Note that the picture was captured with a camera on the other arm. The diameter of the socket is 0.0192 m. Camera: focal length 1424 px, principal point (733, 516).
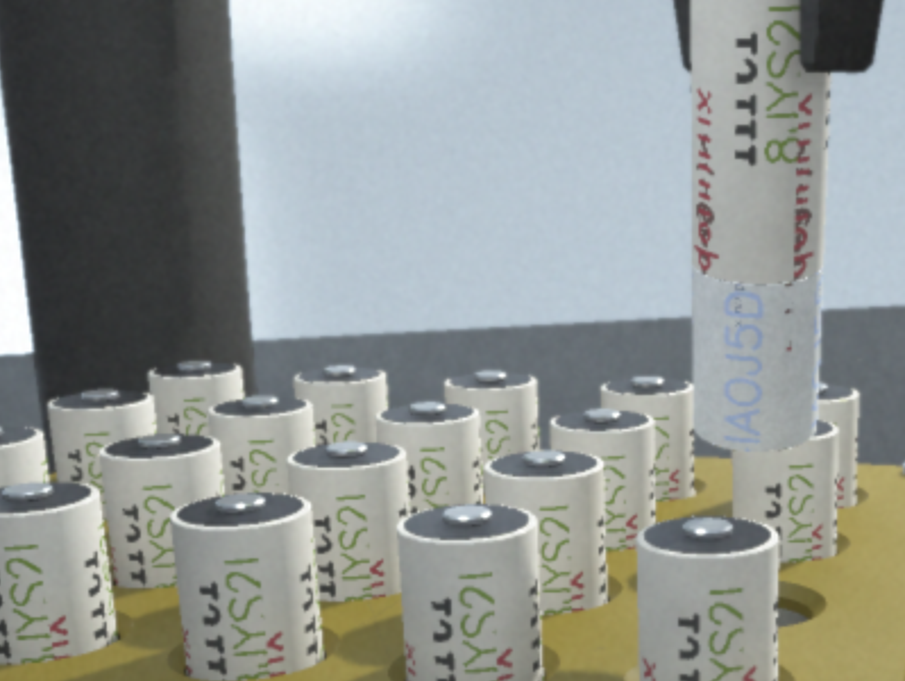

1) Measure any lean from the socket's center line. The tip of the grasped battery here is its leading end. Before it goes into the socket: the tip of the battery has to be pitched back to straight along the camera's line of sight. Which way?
Toward the lens
